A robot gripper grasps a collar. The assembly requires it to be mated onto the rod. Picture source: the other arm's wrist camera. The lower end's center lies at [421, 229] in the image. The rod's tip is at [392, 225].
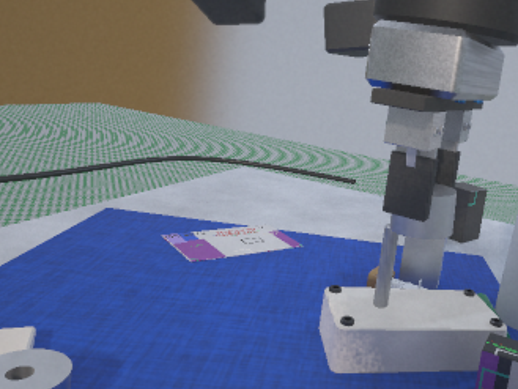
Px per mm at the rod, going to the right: 2.0
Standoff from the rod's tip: 2.4 mm
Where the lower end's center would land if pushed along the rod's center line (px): [420, 234]

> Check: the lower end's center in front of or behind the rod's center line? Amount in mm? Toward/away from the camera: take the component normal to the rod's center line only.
Hard to tell from this view: probably between 10.0 mm in front and 1.0 mm behind. A closer look or another angle would help.
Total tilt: 4 degrees
